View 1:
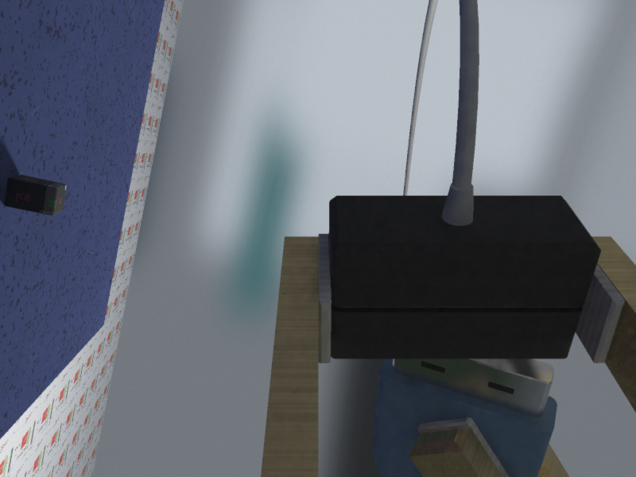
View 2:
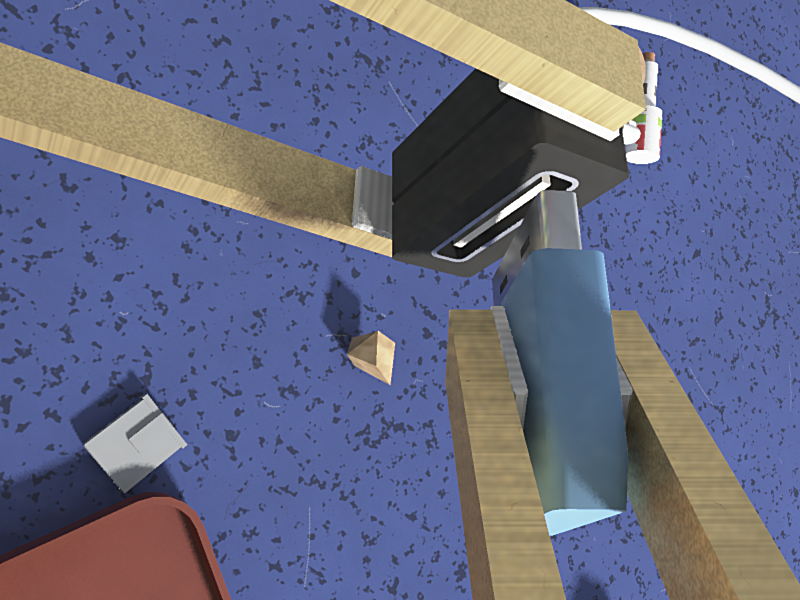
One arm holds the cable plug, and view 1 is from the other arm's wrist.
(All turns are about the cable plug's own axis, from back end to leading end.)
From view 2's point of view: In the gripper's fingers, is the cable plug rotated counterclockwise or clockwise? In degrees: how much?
4 degrees clockwise

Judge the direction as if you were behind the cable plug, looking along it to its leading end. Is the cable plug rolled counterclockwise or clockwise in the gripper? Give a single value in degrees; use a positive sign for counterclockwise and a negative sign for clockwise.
-4
